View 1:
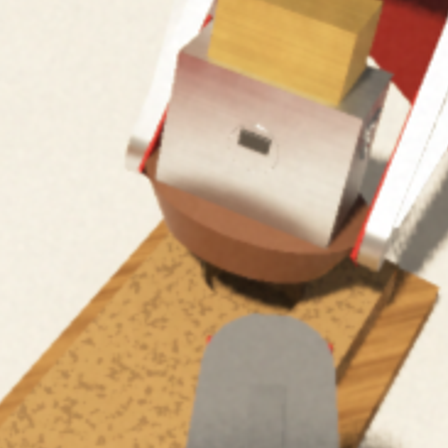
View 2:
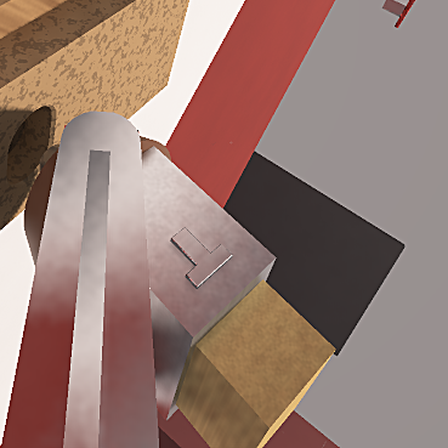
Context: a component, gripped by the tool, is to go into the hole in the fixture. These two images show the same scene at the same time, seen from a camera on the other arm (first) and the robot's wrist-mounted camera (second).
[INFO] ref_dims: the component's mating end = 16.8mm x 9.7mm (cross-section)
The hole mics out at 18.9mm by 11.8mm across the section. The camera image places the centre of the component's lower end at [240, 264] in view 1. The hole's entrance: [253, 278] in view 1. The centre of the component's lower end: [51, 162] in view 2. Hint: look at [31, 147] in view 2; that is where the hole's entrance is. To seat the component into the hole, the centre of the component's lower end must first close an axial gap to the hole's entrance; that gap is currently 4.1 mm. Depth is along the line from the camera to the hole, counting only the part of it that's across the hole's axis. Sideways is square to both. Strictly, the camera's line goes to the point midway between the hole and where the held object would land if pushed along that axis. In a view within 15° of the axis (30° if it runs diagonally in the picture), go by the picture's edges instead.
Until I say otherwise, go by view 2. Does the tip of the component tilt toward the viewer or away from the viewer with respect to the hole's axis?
Away

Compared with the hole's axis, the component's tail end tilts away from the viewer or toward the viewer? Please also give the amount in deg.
Toward, 7°

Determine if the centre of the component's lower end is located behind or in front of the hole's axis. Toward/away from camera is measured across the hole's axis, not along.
Behind

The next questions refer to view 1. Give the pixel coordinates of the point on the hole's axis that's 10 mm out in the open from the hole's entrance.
[257, 242]

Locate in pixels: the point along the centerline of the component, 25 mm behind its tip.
[267, 151]

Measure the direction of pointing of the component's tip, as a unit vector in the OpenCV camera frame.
[-0.20, 0.84, 0.50]

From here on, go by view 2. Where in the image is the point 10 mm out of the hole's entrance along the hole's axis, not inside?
[71, 177]

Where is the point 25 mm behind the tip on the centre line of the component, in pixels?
[139, 259]

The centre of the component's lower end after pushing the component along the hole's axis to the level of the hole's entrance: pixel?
[36, 151]

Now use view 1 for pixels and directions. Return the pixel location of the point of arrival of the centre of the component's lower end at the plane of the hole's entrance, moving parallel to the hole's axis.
[239, 279]

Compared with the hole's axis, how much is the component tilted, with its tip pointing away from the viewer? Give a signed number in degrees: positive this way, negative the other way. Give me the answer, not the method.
-10
